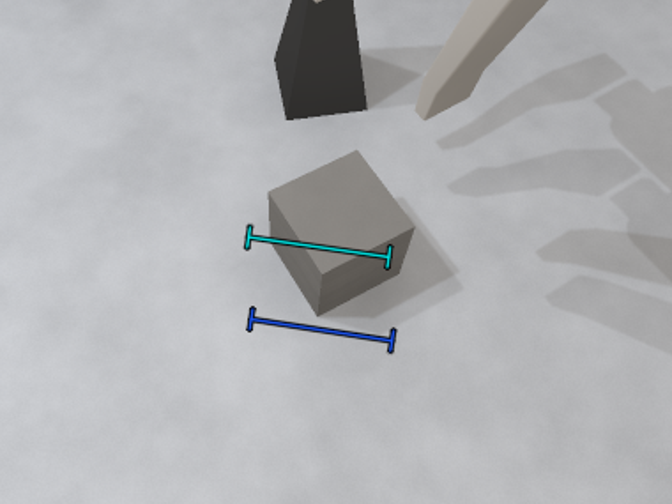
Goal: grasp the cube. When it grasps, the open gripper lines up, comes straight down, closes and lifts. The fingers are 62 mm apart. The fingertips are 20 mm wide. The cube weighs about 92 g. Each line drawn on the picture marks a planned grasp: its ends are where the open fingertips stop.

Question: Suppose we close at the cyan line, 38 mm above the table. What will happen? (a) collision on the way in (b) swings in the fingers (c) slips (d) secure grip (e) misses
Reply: a
